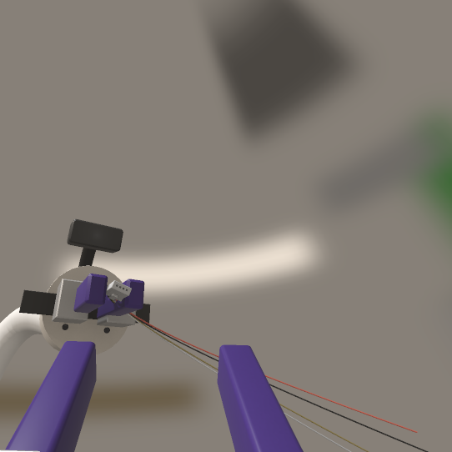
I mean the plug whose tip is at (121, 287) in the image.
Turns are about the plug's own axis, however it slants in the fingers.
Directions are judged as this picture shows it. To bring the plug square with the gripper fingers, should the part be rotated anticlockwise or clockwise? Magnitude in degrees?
anticlockwise, 17.5°
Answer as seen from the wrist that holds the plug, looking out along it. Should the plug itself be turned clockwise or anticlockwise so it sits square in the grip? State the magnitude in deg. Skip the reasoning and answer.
clockwise, 17.5°
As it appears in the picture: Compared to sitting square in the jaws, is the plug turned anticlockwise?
no
